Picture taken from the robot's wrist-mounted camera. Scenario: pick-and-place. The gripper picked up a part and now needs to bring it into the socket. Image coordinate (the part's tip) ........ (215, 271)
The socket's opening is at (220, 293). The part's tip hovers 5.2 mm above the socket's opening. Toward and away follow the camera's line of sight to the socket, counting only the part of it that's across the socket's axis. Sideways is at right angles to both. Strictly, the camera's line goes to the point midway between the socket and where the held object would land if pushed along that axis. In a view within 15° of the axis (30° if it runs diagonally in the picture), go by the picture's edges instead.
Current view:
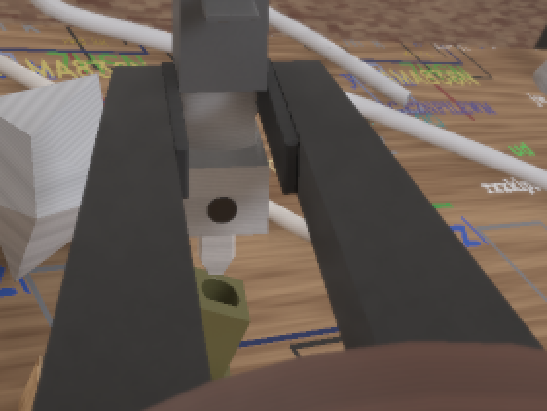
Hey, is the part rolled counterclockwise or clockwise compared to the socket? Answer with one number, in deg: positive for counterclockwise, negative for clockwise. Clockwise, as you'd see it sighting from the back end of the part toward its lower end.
0
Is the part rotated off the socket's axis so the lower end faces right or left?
right
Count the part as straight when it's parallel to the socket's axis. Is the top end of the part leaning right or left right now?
Left
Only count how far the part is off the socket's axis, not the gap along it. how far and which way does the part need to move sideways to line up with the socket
2.4 mm right
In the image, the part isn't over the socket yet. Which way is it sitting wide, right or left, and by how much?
Left, 2.4 mm
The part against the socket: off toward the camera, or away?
toward the camera
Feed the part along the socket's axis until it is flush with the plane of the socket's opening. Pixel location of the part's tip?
(204, 294)
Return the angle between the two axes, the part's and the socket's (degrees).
21°
